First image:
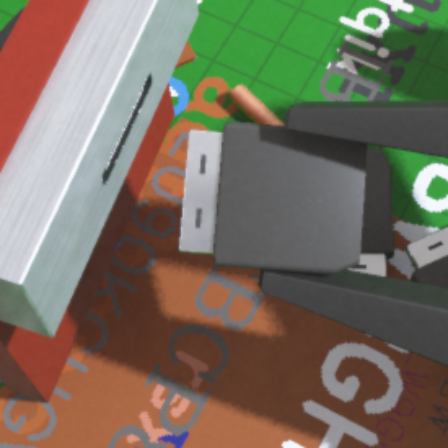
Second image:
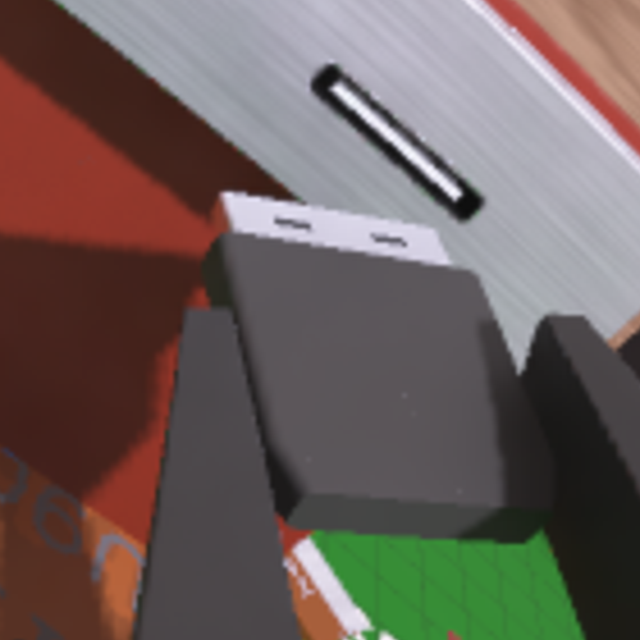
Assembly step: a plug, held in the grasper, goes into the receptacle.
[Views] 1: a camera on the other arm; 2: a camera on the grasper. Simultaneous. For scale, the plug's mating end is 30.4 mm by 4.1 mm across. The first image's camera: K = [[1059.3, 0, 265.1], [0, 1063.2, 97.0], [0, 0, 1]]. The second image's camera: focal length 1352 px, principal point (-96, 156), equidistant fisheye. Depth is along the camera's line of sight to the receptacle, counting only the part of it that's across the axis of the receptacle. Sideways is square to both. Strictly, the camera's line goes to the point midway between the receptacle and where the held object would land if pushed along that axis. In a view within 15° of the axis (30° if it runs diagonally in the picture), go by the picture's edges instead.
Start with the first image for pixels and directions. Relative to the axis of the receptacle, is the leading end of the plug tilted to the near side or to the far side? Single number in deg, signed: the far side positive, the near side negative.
-11
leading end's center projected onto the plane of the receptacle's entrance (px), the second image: (311, 162)
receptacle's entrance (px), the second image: (399, 145)

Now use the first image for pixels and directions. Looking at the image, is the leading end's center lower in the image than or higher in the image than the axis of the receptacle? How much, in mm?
lower, 11 mm

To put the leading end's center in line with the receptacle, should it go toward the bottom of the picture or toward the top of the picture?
up
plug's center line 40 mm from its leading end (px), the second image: (413, 481)
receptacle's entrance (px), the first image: (127, 128)
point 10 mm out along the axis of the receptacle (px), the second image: (412, 178)

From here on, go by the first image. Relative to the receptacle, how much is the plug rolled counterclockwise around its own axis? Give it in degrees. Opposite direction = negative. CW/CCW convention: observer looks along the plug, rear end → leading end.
23

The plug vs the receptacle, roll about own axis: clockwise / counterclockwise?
counterclockwise

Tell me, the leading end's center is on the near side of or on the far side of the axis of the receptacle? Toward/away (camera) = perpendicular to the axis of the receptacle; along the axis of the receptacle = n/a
far side

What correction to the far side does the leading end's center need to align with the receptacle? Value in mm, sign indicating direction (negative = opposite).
-6

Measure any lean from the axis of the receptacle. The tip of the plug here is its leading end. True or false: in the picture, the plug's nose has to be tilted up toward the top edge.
True

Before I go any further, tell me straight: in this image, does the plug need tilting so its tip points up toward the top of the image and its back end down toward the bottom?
Yes
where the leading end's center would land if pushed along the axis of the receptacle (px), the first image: (121, 171)
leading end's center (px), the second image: (327, 221)

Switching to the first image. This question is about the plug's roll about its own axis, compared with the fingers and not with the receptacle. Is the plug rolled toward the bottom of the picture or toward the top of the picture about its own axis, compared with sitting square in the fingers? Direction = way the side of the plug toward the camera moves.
up
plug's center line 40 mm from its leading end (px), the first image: (342, 202)
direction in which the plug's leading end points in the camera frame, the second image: [-0.01, -0.63, 0.78]
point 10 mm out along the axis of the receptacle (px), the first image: (164, 139)
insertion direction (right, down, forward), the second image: [0.16, -0.42, 0.89]
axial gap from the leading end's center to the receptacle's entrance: 17 mm
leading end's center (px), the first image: (184, 190)

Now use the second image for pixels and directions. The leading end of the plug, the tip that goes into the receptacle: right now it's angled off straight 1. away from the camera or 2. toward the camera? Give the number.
2

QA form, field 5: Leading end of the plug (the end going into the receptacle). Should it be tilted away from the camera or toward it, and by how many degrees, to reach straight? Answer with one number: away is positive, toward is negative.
17°
